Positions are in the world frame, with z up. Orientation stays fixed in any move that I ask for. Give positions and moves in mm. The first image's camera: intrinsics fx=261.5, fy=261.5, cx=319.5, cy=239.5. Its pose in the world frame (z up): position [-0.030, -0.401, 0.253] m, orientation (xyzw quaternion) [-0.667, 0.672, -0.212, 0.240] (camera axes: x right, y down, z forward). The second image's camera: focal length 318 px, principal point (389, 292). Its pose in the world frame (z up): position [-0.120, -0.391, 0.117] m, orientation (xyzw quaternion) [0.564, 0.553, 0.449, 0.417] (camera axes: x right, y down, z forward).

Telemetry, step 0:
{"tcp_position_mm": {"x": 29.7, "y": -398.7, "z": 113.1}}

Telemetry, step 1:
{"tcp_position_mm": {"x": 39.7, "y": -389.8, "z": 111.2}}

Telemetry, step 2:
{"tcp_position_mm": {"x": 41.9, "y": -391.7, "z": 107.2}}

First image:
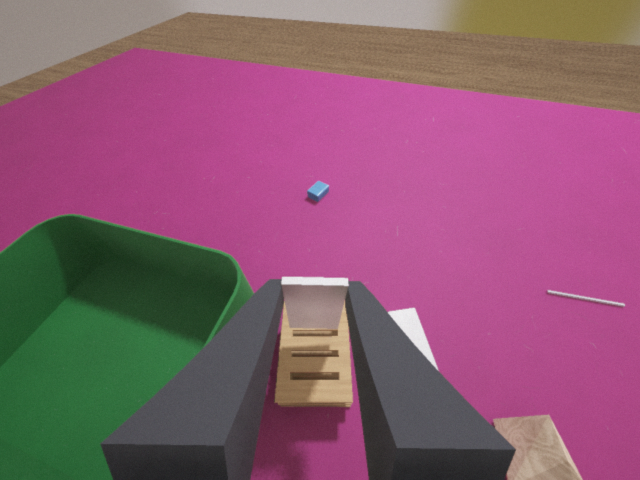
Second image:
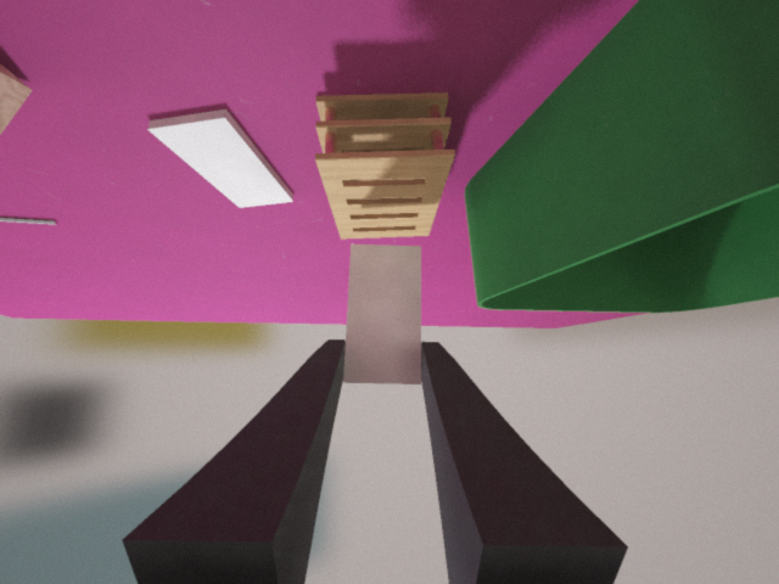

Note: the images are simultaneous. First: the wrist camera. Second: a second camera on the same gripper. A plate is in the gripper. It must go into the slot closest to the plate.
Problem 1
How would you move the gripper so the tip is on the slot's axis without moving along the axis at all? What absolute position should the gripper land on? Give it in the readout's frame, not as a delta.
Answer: {"x": 41.9, "y": -391.7, "z": 107.2}
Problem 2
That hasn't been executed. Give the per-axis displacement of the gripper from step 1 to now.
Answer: {"x": 2.2, "y": -1.9, "z": -4.0}
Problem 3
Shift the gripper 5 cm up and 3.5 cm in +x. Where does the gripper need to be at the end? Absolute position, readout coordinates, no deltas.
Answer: {"x": 76.9, "y": -391.7, "z": 157.2}
